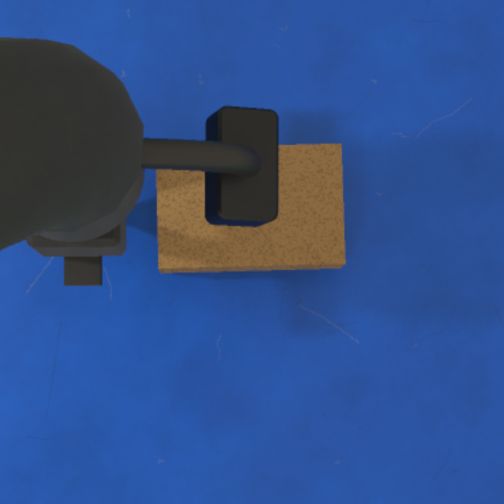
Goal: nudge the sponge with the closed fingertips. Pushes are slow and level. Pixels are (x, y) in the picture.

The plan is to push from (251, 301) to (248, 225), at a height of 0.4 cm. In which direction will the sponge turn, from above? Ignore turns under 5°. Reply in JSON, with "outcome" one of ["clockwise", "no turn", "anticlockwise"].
{"outcome": "no turn"}
